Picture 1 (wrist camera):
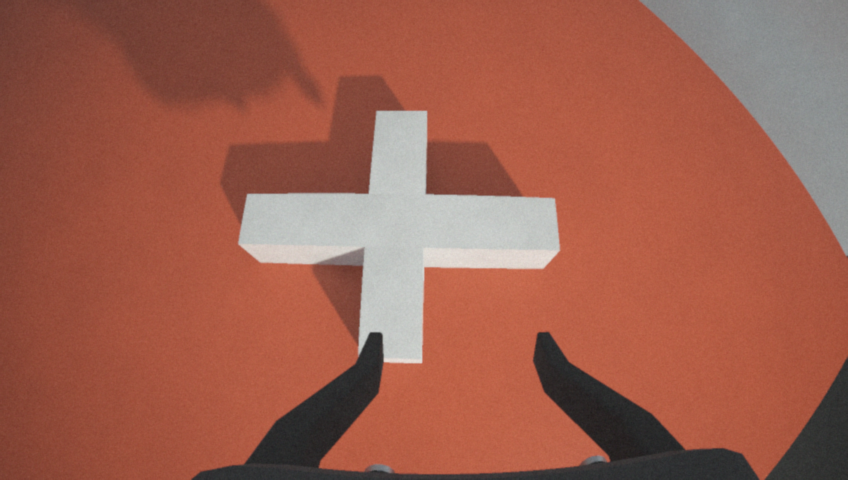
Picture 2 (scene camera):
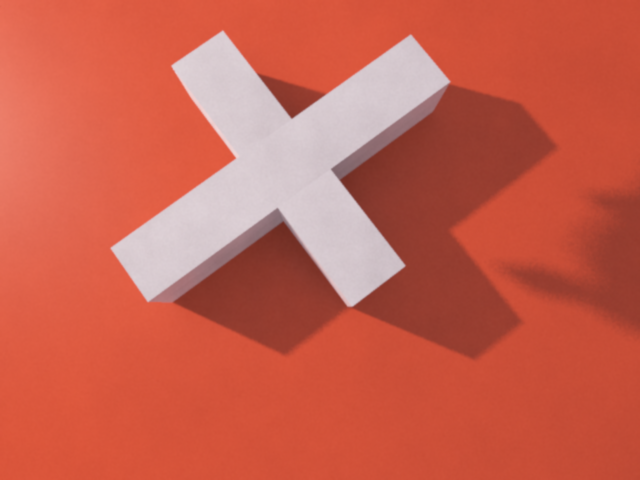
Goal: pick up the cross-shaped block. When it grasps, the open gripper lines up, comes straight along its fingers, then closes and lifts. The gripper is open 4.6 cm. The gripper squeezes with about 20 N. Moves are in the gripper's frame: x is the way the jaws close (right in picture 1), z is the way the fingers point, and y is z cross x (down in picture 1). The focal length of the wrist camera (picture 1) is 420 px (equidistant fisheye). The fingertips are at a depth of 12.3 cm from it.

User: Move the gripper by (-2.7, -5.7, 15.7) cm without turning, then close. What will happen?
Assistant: It's held firmly, and lifts cleanly.

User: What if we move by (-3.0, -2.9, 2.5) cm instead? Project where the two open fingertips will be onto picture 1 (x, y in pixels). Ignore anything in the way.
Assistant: (298, 228) and (436, 229)

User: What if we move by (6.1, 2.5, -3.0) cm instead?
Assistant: (590, 469) and (714, 445)

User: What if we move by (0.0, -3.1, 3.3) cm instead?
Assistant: (390, 216) and (523, 218)

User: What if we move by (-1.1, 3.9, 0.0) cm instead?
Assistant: (357, 434) and (487, 436)

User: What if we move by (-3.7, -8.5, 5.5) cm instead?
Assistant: (298, 65) and (419, 61)

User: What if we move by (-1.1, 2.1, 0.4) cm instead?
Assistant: (355, 390) and (492, 392)

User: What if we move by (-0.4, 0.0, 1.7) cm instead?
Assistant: (375, 319) and (512, 319)

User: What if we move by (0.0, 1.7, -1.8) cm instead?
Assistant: (380, 430) and (539, 428)
